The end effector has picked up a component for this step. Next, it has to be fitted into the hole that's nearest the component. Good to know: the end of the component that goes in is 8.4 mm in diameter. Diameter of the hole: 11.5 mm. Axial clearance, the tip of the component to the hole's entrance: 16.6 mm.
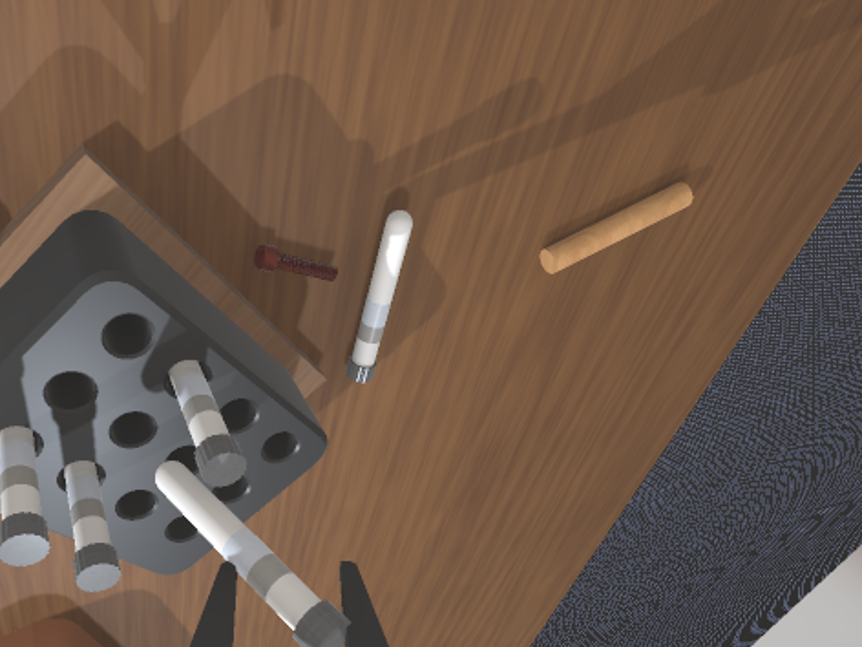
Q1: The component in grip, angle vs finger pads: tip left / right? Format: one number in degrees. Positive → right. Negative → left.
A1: -40
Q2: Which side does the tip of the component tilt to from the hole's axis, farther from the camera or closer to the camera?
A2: closer
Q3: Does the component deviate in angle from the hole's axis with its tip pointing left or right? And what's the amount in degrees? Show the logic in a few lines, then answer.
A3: Tip at [163, 468]
50 mm back along its center line: [293, 600]
If it were straight, that would be at [214, 638]
The difference has a component of 86.9 px right
At about 4.92 px/mm, that's 86.9 / 4.92 = 17.7 mm
Its back end leans asin(17.7 / 50) = 21° that way, so its tip points left
So: 21° left
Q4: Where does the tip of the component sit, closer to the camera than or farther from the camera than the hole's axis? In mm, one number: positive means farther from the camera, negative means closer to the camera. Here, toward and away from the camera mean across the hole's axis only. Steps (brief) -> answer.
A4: Tip at [163, 468], hole at [133, 430]
Gap along the axis ≈ 16.6 mm
Pushed straight in, it lands at [150, 426]
Its miss has a component of 1.2 px farther from the camera
Scale that way ≈ 2.81 px/mm
Offset = 1.2 / 2.81 = 0.4 mm
So: 0.4
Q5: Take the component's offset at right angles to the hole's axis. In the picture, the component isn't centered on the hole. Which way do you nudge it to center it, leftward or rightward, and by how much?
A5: Leftward, 4.6 mm
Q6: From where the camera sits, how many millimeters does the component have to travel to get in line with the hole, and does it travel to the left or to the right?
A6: 4.6 mm, to the left
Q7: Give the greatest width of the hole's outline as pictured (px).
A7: 44
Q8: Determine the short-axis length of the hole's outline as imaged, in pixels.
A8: 32
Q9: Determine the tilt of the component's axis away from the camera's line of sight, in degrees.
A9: 51
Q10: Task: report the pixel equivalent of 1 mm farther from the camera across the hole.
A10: 2.8
